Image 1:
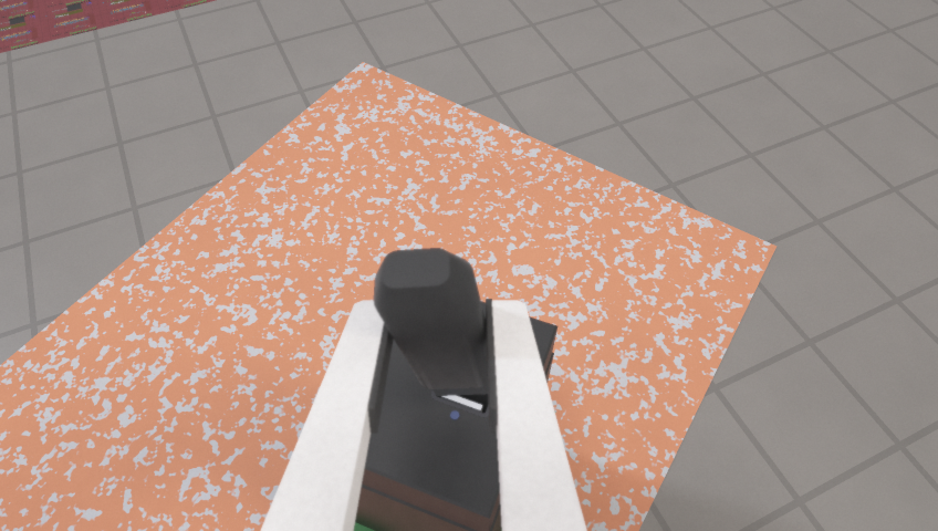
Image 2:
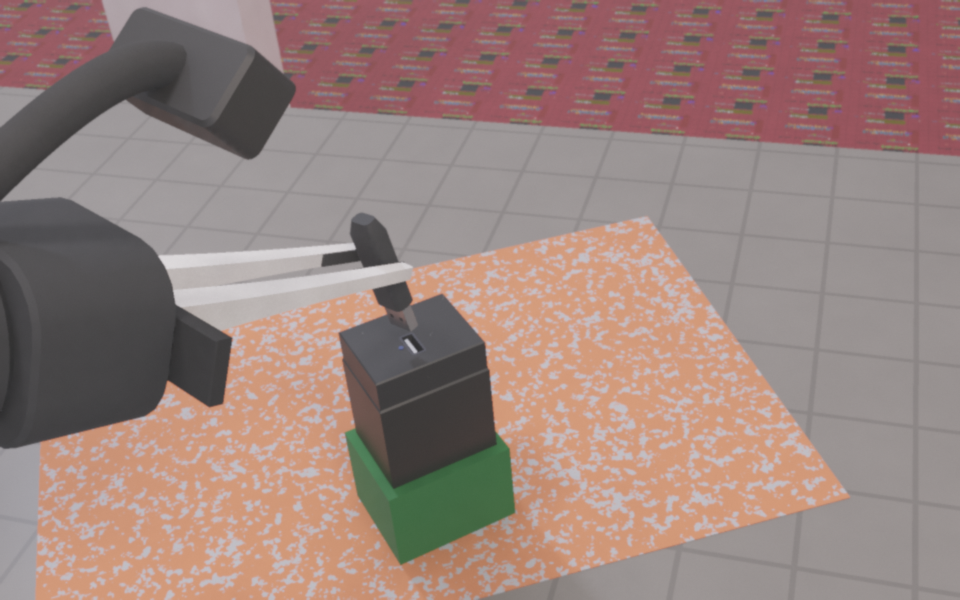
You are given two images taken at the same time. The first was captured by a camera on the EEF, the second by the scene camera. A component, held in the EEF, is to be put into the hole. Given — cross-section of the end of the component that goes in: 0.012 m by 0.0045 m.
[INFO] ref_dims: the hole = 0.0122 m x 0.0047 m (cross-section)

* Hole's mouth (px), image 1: (463, 395)
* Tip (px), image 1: (464, 384)
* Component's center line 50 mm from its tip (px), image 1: (420, 278)
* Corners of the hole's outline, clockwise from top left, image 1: (442, 378), (492, 395), (484, 414), (434, 395)
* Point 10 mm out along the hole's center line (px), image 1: (462, 376)
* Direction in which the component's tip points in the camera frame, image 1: [0.12, 0.47, 0.88]
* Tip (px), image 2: (404, 324)
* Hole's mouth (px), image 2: (412, 343)
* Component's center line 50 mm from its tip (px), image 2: (365, 225)
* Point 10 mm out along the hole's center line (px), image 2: (409, 324)
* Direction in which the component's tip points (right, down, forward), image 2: [0.25, 0.75, 0.61]
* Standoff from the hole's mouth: 12 mm
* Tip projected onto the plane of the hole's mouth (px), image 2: (407, 348)
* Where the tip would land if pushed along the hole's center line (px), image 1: (464, 408)

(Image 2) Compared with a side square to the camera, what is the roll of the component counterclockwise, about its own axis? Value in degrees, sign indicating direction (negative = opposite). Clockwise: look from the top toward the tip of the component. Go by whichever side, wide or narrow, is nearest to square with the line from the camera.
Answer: +33

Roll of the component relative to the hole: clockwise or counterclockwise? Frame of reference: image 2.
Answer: Counterclockwise

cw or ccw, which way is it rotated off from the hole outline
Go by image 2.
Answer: ccw

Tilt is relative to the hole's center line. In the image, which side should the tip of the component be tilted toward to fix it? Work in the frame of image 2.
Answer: Left

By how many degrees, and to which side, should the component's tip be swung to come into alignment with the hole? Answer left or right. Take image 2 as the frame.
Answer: 10 degrees, left

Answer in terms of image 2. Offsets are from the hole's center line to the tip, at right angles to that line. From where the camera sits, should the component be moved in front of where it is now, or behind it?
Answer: behind

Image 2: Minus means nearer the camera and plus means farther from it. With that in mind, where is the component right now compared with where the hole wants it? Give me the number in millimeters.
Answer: -2 mm

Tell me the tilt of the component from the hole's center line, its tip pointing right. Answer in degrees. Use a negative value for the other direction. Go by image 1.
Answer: +7
